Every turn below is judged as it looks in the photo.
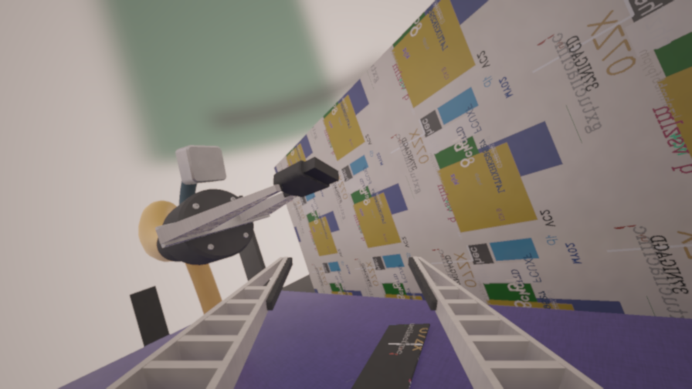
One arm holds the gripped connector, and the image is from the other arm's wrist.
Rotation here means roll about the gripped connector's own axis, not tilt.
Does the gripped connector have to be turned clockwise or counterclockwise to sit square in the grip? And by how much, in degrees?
27° counterclockwise
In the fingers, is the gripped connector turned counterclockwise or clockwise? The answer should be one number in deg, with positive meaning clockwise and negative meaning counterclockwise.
27
